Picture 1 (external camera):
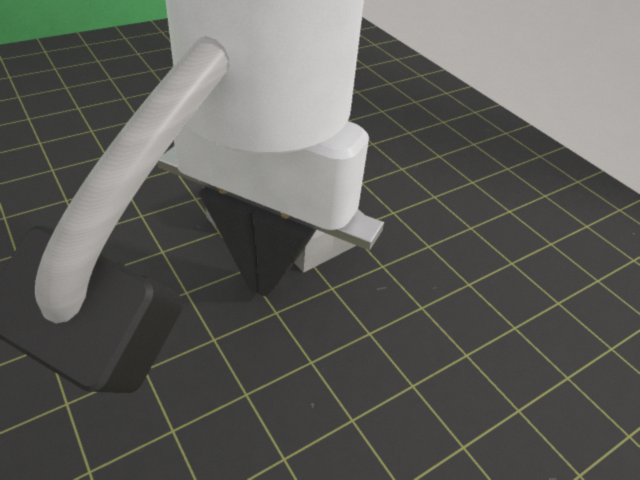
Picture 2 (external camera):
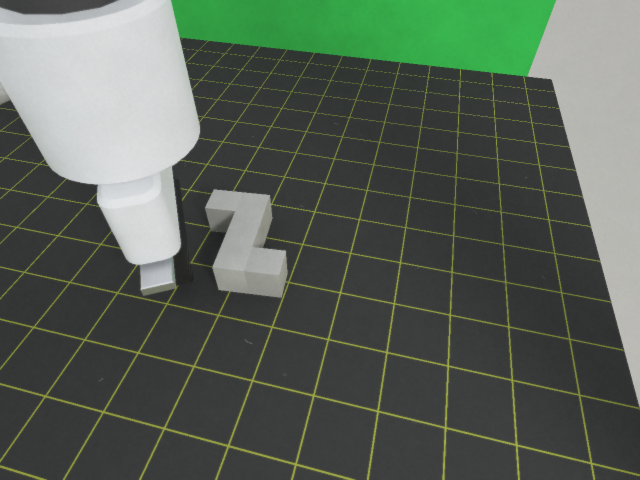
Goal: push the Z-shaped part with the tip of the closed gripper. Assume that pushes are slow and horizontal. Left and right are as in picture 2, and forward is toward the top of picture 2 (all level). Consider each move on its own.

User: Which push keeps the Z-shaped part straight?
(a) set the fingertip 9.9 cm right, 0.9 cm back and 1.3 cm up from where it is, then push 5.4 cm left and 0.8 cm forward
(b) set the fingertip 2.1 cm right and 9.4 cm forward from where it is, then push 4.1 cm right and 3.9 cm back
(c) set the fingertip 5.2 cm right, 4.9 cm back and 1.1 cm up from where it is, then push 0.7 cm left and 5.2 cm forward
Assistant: (c)
